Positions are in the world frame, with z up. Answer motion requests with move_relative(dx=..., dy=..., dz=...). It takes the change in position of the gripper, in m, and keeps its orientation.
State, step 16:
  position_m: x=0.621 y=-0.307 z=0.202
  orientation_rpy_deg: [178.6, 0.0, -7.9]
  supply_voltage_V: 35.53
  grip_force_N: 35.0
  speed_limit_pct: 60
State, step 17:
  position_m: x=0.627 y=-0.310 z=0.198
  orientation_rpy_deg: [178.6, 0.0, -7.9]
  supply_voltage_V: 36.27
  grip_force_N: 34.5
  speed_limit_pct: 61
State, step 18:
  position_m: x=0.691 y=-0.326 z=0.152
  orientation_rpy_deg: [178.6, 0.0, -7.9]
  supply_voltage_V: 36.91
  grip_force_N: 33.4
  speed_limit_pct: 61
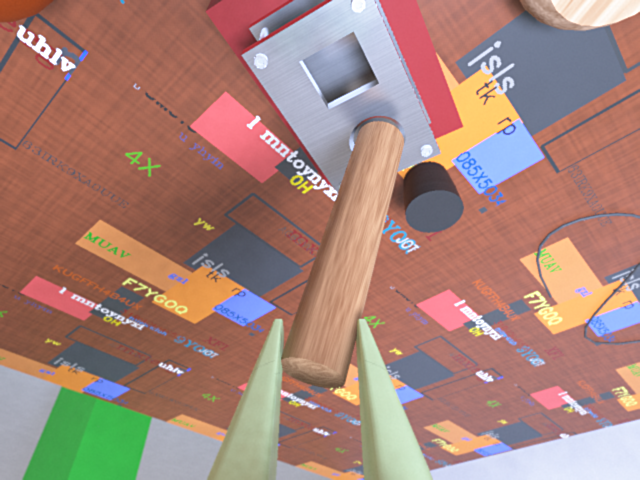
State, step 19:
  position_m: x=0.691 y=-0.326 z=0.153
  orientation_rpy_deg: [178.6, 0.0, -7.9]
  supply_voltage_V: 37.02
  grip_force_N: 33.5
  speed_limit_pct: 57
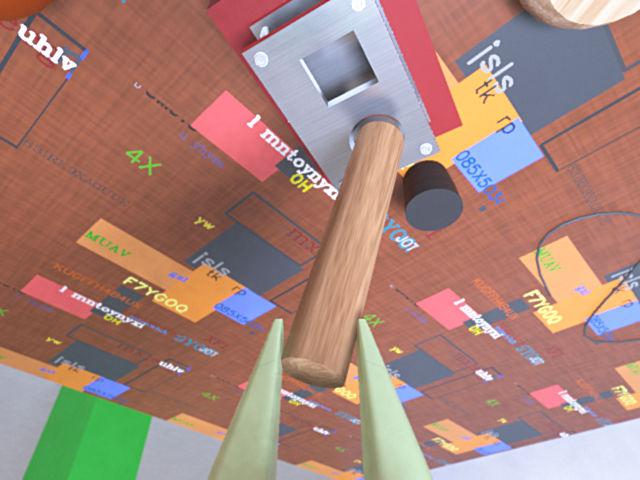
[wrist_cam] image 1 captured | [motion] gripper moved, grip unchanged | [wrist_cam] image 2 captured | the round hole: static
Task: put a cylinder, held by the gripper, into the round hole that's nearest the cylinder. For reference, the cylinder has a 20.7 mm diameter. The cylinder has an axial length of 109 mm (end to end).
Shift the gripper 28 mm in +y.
move_relative(dx=0.000, dy=0.028, dz=0.000)

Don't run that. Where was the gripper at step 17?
x=0.627 y=-0.310 z=0.198

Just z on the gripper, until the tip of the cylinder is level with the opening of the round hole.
move_relative(dx=0.000, dy=0.000, dz=-0.010)
